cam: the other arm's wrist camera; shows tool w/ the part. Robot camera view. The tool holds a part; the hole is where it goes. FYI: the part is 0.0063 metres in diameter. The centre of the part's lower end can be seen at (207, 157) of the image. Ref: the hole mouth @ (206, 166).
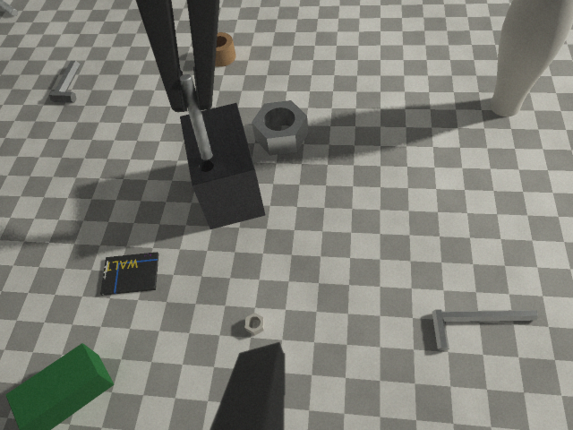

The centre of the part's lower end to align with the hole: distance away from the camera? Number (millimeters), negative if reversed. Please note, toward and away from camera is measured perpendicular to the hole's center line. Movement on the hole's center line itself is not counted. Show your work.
Leading end at (207, 157), hole at (206, 166)
Gap along the axis ≈ 2.7 mm
Pushed straight in, it lands at (208, 160)
Its miss has a component of 4.9 px farther from the camera
Scale that way ≈ 1.37 px/mm
Offset = 4.9 / 1.37 = 3.6 mm
Final answer: -3.6

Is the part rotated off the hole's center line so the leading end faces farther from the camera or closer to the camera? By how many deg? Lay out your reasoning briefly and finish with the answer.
If it were straight, the part would be seen about 42° from end-on
It's seen about 56° from end-on
Its back end leans 56 - 42 = 14° farther from the camera, so its leading end points closer to the camera
Final answer: 14° closer
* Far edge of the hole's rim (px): (204, 161)
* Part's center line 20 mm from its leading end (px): (198, 126)
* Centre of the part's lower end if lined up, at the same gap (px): (205, 162)
